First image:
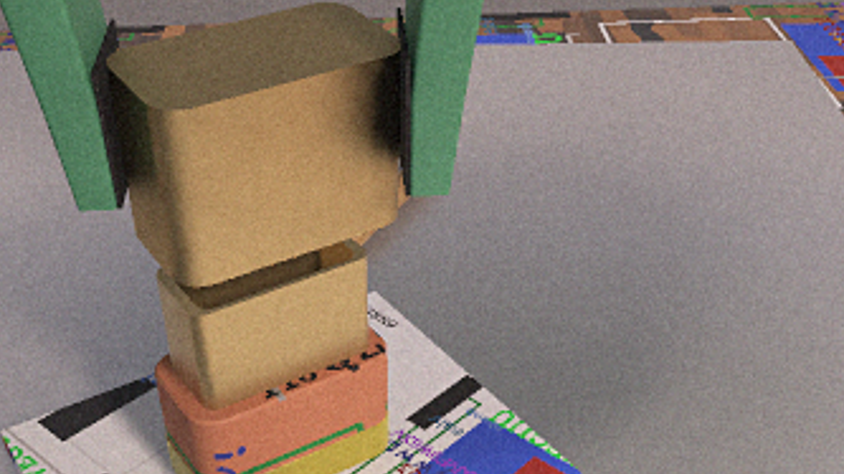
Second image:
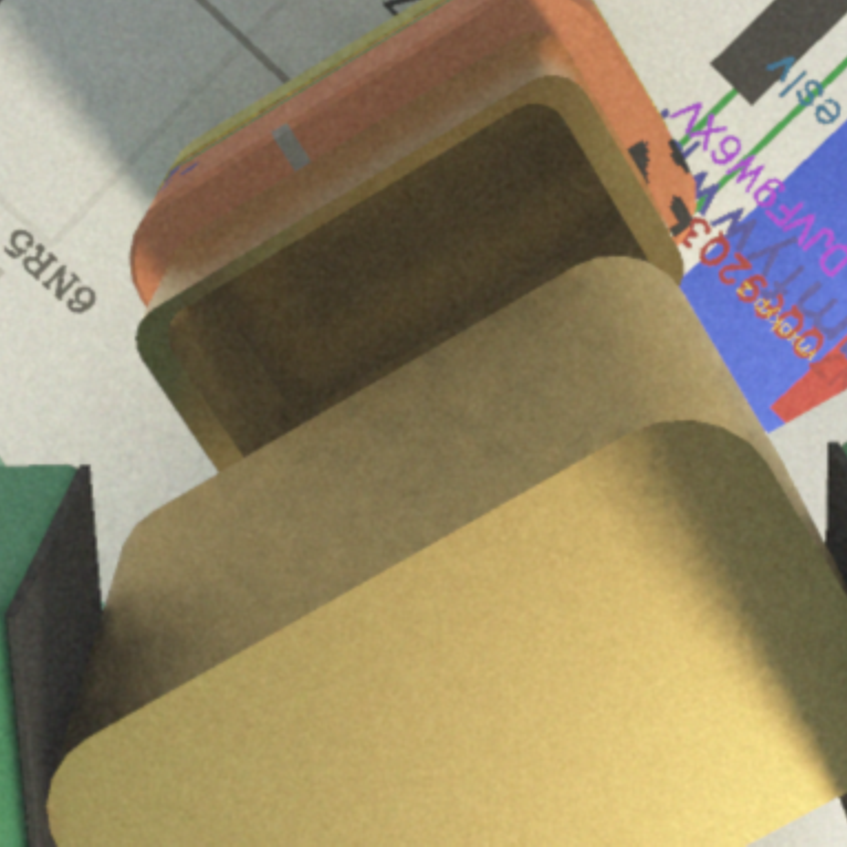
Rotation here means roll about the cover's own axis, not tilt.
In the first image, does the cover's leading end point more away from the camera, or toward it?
Away

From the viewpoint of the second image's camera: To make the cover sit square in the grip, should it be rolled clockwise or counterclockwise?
Clockwise
